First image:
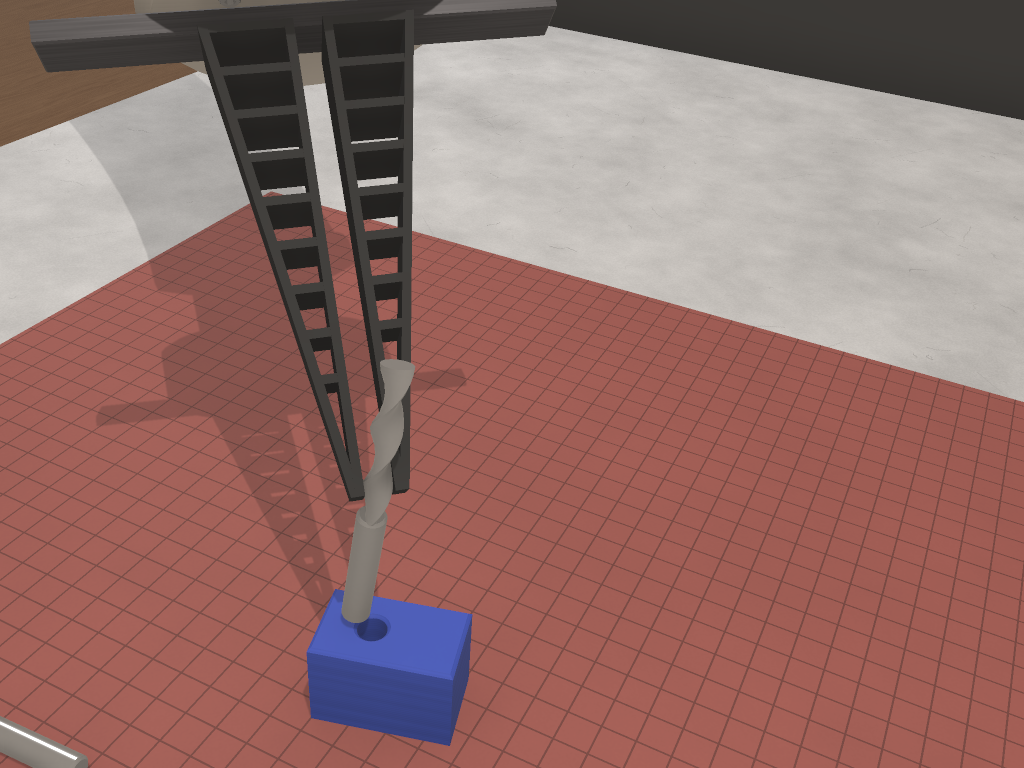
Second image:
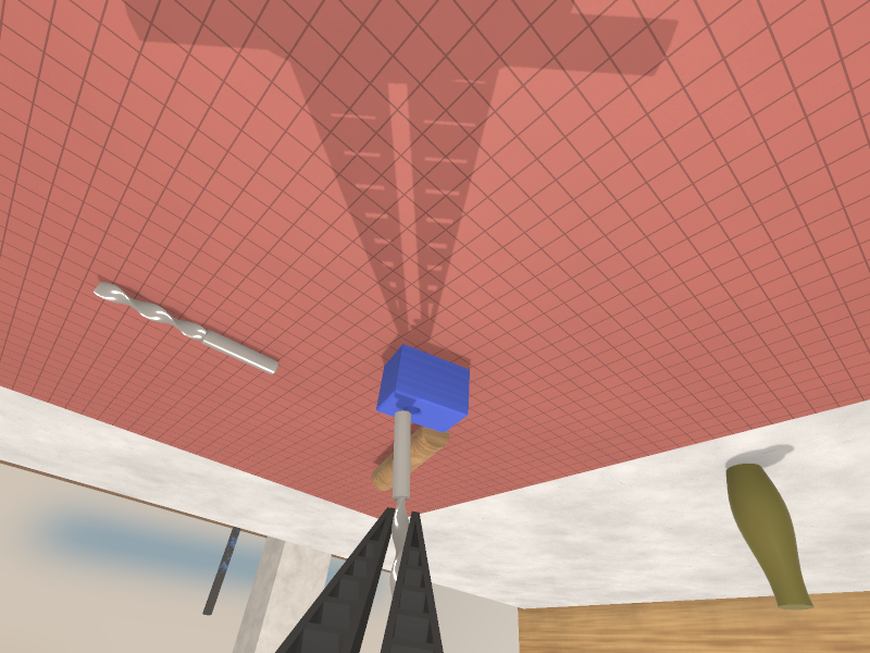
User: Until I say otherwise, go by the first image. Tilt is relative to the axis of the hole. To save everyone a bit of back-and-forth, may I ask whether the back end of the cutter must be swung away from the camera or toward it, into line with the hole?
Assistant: Away
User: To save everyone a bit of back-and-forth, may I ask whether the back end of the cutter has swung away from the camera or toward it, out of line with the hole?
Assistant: Toward
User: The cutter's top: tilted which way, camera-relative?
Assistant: Toward the camera.
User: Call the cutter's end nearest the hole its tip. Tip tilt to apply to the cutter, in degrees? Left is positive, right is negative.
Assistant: -7°
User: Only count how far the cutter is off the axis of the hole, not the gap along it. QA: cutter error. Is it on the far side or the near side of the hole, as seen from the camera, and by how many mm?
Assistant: Far side, 2.6 mm
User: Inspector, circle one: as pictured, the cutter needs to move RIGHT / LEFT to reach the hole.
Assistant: Right
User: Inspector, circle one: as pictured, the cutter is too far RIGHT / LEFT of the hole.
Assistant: Left
